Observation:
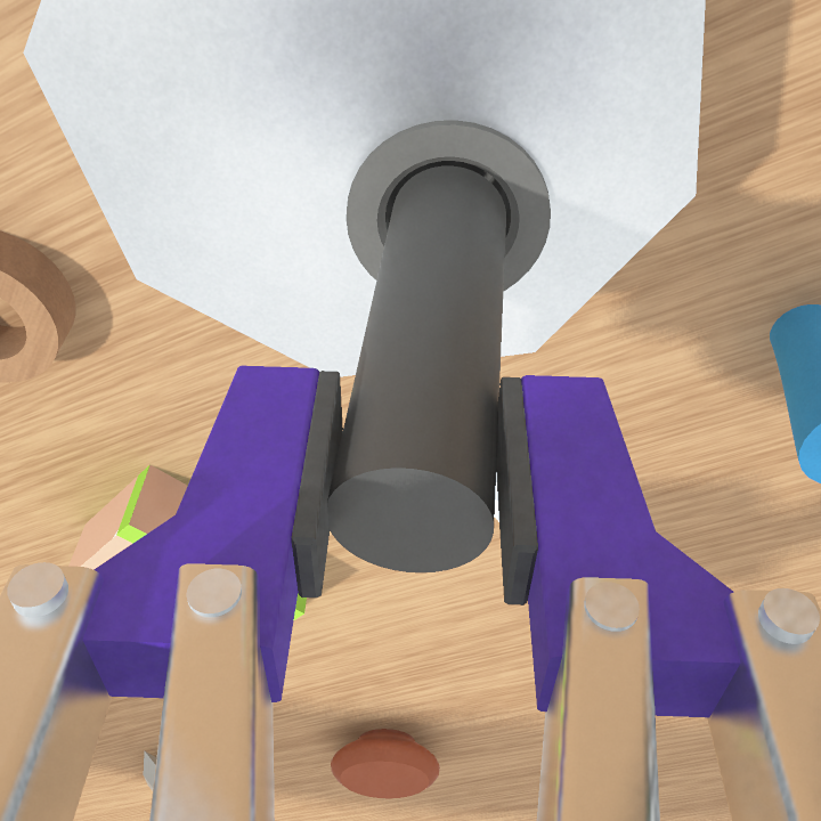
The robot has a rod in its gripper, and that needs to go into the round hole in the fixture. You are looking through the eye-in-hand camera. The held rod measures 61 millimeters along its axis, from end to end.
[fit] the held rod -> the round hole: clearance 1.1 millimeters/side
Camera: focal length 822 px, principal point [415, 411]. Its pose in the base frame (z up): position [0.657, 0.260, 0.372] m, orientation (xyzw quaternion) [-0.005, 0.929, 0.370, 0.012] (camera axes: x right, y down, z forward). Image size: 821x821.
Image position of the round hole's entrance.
[448, 223]
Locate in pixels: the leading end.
[449, 218]
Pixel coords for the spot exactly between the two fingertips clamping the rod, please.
[419, 402]
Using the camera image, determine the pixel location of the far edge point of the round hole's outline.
[448, 276]
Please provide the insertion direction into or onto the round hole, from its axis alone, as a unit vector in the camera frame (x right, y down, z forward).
[0.03, -0.69, 0.73]
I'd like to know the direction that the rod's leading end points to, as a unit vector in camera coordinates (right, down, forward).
[0.10, -0.70, 0.70]
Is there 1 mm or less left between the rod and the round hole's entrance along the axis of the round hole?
Yes
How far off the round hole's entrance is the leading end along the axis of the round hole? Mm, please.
1 mm
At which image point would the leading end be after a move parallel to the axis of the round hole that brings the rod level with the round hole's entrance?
[449, 215]
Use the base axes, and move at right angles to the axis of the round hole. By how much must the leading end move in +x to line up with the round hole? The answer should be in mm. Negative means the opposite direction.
0
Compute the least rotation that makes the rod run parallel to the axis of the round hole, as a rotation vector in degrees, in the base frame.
[1, -4, 0]
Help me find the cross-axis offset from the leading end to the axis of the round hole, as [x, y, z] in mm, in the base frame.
[0.1, 1.4, 0.0]
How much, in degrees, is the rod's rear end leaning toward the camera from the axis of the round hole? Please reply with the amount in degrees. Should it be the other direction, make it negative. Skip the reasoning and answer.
-1
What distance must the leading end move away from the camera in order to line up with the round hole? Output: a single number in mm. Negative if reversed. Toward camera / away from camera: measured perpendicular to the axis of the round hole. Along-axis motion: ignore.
1
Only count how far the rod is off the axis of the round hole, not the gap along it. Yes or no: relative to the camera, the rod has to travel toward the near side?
No
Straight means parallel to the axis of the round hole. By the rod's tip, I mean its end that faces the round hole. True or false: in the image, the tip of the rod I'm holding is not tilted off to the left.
True
